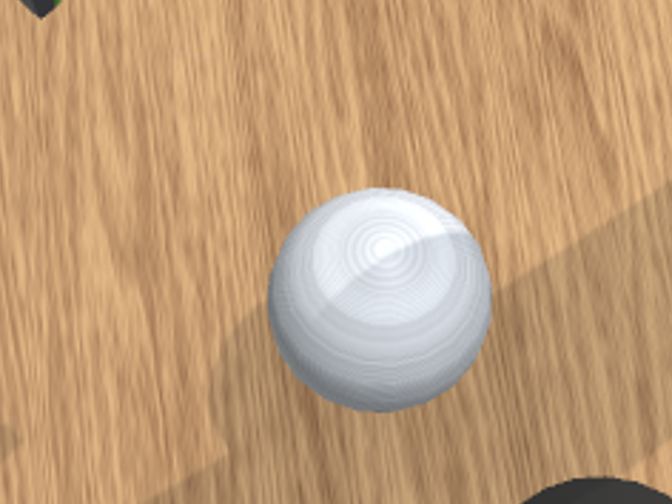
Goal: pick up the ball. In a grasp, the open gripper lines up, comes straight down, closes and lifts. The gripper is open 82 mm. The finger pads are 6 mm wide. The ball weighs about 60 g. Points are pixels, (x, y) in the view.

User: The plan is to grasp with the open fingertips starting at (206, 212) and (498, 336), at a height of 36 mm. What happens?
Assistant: It's held firmly, and lifts cleanly.
